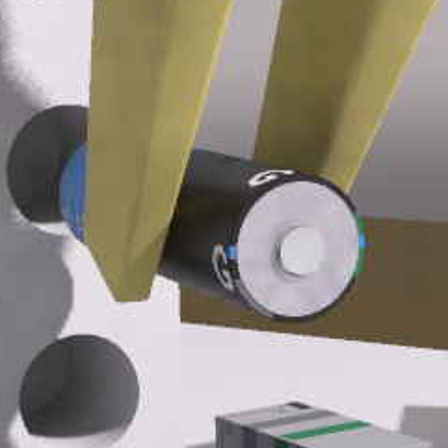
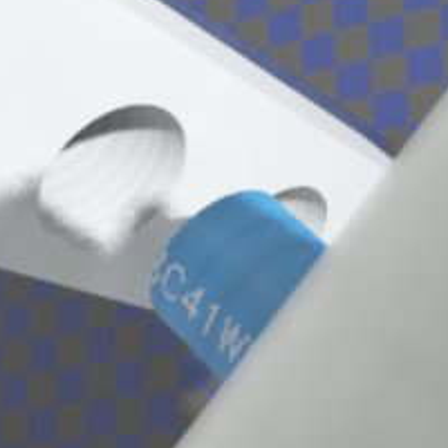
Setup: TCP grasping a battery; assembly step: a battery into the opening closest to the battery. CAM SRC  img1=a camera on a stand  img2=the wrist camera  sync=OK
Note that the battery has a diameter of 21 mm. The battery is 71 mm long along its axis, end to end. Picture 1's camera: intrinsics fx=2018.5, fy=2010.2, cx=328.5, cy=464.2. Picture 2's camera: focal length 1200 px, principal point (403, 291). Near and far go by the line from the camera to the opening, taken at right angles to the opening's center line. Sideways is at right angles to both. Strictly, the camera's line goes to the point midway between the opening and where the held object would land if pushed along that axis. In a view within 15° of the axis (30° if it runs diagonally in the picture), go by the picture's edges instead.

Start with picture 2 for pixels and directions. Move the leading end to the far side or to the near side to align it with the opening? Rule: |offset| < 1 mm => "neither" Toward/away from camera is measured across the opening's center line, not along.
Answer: near side
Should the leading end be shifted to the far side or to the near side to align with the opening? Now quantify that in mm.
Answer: 1.6 mm to the near side
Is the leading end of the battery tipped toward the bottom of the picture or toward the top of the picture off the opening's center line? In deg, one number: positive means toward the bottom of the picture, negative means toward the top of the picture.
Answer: -1
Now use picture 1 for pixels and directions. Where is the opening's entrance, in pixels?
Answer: (69, 170)
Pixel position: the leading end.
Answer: (117, 193)
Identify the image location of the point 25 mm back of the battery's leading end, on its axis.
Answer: (174, 210)
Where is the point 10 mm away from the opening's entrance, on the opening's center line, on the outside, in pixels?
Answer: (89, 176)
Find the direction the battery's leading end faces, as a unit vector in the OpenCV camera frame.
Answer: [-0.45, -0.23, 0.86]
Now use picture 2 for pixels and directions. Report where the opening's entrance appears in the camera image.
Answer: (115, 179)
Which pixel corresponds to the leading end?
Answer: (217, 256)
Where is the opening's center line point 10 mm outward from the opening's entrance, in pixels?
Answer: (159, 221)
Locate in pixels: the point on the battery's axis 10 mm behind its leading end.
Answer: (265, 303)
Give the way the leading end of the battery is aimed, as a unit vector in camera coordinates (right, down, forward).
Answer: [-0.67, -0.60, 0.44]
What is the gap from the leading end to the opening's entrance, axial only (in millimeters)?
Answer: 19.0
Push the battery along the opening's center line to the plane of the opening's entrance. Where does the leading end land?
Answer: (130, 175)
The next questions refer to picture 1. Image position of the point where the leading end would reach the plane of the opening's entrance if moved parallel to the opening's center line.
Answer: (77, 181)
